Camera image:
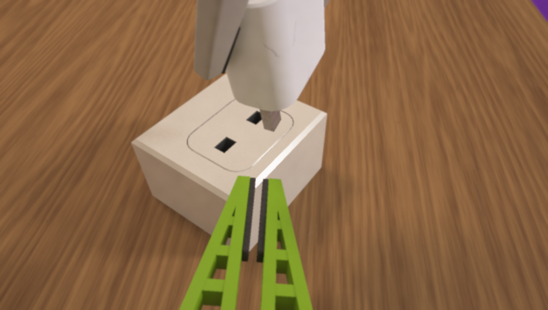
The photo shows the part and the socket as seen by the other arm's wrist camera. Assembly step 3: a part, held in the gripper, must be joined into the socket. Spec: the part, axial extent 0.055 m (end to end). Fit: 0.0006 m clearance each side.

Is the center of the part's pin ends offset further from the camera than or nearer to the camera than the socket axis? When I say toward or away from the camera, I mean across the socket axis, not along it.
nearer

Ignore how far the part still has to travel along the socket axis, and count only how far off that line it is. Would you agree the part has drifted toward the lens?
Yes

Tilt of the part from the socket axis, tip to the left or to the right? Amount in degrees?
right, 6.9°

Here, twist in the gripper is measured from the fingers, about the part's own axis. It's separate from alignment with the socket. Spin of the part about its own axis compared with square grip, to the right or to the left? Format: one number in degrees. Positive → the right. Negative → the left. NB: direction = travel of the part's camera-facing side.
9.7

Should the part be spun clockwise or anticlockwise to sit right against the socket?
clockwise

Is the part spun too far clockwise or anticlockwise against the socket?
anticlockwise

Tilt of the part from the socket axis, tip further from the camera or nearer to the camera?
further

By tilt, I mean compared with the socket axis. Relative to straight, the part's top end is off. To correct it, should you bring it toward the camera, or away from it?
away
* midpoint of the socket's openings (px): (241, 130)
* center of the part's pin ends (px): (285, 104)
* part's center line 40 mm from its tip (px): (271, 10)
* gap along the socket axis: 25.8 mm
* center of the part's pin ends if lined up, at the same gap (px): (236, 83)
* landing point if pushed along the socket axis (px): (285, 151)
